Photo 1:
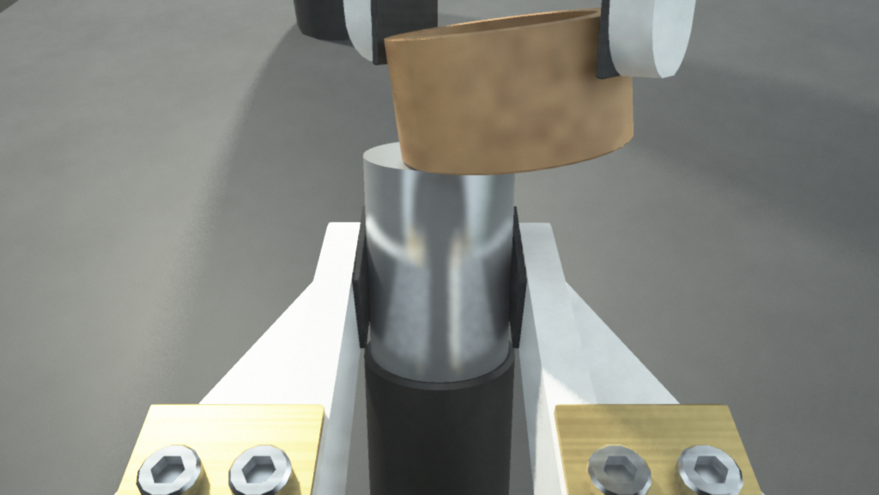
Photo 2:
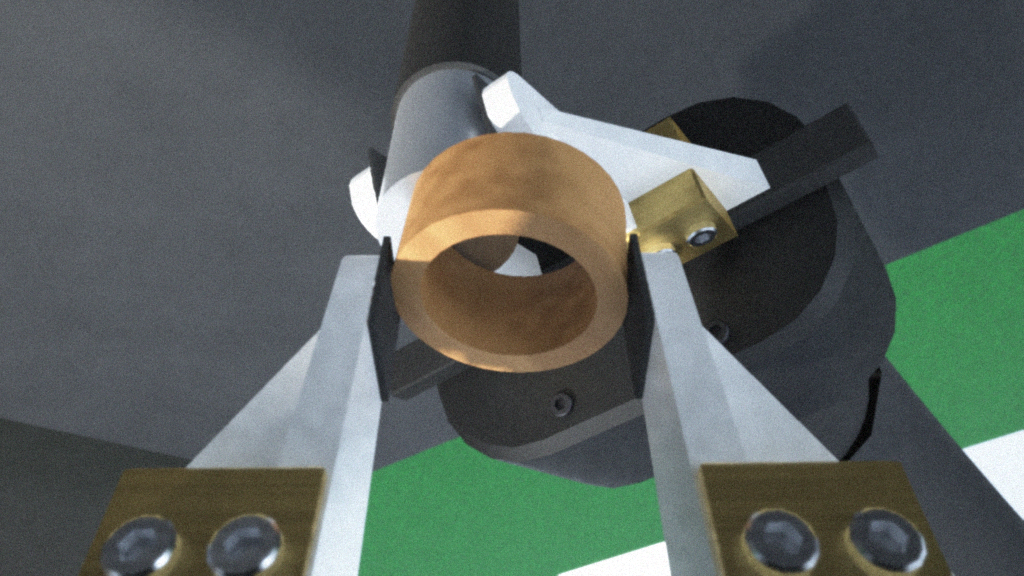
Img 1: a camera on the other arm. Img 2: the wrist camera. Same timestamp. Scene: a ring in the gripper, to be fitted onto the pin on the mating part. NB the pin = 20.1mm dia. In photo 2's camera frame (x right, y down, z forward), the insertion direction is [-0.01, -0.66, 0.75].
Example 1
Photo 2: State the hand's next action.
Swing the ring's back end 5° to the right and 5° nearer to the camera, pivoting on its leading end. Move the ring 9.5 mm to the left and 3.5 mm further from the camera. Then slide it straight on.
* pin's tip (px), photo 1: [439, 153]
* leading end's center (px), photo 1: [514, 143]
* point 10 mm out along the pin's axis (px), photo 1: [439, 76]
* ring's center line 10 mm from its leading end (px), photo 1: [507, 63]
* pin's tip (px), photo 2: [447, 229]
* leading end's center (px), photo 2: [517, 220]
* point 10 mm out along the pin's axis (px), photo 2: [443, 275]
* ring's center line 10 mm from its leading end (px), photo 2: [511, 272]
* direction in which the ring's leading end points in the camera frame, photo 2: [0.08, -0.72, 0.69]
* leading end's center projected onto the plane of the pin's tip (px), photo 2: [517, 211]
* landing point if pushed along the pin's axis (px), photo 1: [514, 159]
